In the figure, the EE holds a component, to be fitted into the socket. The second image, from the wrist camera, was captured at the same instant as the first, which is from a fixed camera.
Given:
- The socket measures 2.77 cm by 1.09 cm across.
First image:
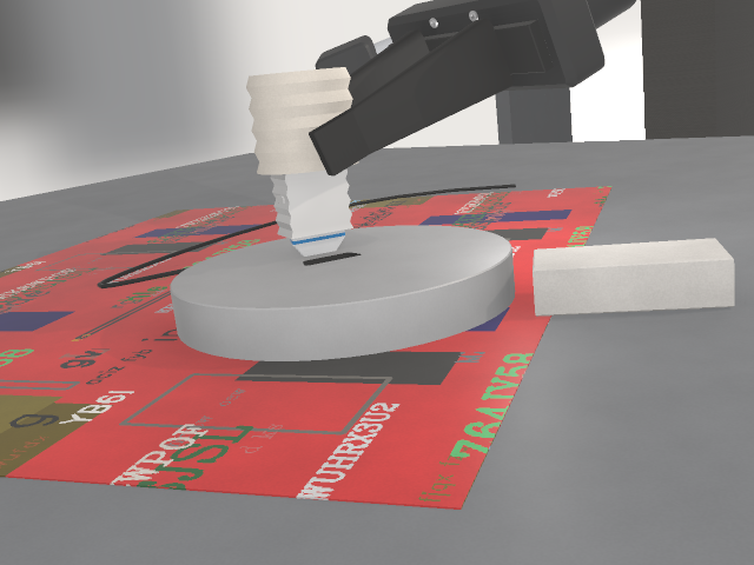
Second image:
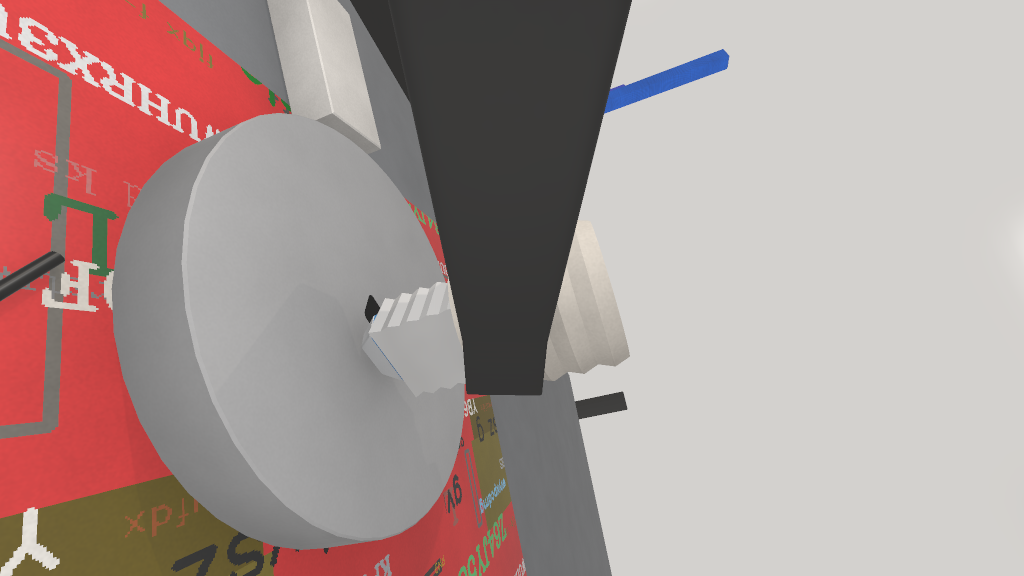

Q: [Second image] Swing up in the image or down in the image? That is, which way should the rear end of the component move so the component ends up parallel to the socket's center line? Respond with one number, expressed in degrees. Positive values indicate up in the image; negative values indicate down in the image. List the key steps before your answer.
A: Leading end at [374, 355]
50 mm back along its center line: [508, 317]
If it were straight, that would be at [509, 319]
The difference has a component of 2.1 px up in the image
At about 3.11 px/mm, that's 2.1 / 3.11 = 0.7 mm
Its rear end leans asin(0.7 / 50) = 1° that way, so its leading end points down in the image
So: -1
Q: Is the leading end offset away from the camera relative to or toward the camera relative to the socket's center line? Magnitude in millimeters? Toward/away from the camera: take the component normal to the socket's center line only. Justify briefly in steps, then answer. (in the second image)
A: The second image: leading end at [374, 355], socket at [384, 329]
The first image: leading end at [317, 252], socket at [330, 258]
Let g be the gap along the axis, d the offset away from the second image's camera, and s the offset downward in the second image
s ≈ 8.0 mm
In the second image it looks -5.4 mm out along the axis: 0.86 g + 0.5 d - 0.02 s = -5.4
In the first image it looks 3.3 mm out along the axis: 0.98 g - 0.2 d + 0.04 s = 3.3
Solving: g = 0.7 mm, d = -11.6 mm
So: 11.6 mm toward
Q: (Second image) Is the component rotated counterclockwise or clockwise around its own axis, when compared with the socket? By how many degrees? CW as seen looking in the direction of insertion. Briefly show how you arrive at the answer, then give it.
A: Across its leading end, its midline runs from [361, 338] to [387, 371]
Matched to the socket, that would run from [362, 337] to [386, 371]
So it's rolled about 2° counterclockwise
So: 2 degrees counterclockwise
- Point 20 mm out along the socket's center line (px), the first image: [324, 215]
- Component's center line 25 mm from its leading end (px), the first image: [311, 199]
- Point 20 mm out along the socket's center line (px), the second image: [431, 316]
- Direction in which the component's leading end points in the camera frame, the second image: [-0.94, 0.28, 0.22]
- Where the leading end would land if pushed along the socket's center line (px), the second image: [373, 355]
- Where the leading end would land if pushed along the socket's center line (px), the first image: [317, 254]
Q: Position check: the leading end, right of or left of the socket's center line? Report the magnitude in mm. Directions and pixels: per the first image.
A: 5.4 mm left
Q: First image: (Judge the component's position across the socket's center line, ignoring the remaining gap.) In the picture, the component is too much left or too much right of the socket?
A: Too much left
